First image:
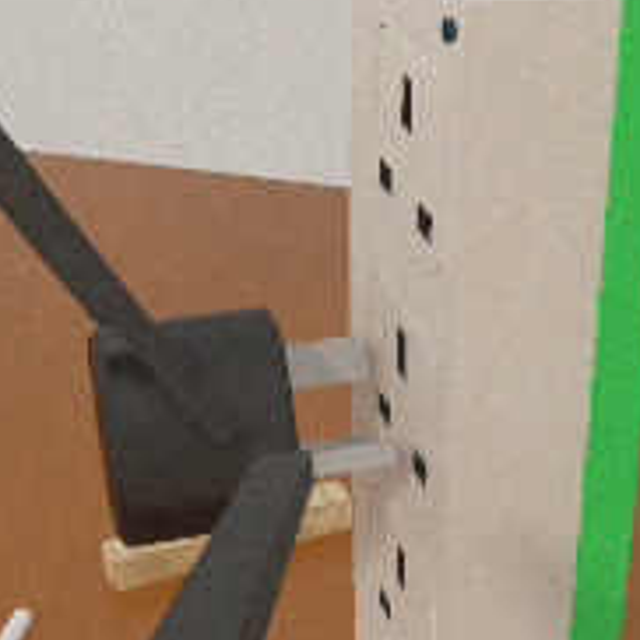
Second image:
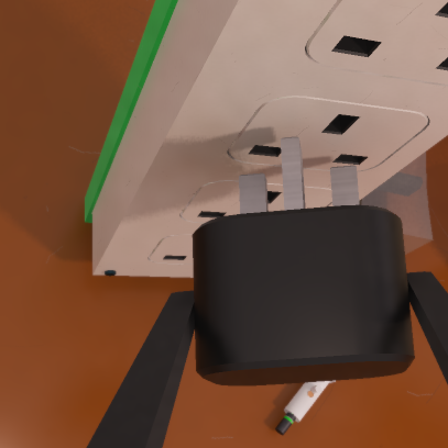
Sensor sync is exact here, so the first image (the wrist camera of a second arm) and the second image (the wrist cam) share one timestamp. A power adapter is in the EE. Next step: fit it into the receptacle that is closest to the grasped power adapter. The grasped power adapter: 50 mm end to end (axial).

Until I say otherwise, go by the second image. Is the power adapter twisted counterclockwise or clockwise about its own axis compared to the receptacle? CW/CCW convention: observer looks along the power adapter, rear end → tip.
Counterclockwise
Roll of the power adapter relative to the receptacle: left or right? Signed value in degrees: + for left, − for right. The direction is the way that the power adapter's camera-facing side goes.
27
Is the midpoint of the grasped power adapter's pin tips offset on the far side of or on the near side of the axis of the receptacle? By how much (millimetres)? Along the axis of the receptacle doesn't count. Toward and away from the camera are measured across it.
Far side, 1 mm
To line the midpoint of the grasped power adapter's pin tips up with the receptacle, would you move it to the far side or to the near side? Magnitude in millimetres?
Near side, 1 mm
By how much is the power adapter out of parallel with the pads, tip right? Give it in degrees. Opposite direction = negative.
1
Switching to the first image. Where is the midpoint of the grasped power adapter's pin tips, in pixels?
[373, 396]
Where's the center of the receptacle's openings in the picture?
[401, 391]
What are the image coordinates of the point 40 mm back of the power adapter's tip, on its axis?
[157, 428]
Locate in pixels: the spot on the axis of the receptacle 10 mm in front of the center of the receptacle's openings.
[347, 399]
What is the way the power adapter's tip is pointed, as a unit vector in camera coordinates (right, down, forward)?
[0.93, -0.15, 0.34]
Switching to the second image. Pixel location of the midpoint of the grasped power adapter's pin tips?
[294, 157]
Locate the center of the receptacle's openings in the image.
[326, 139]
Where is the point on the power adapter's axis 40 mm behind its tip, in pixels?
[304, 328]
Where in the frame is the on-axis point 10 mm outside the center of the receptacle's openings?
[329, 179]
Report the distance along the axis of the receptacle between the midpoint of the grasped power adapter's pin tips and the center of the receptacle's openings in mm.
3 mm
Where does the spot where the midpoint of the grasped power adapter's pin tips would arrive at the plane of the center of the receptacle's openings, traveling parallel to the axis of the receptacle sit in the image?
[293, 143]
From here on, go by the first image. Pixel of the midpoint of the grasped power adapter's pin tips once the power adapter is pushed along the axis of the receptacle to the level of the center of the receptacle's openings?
[391, 394]
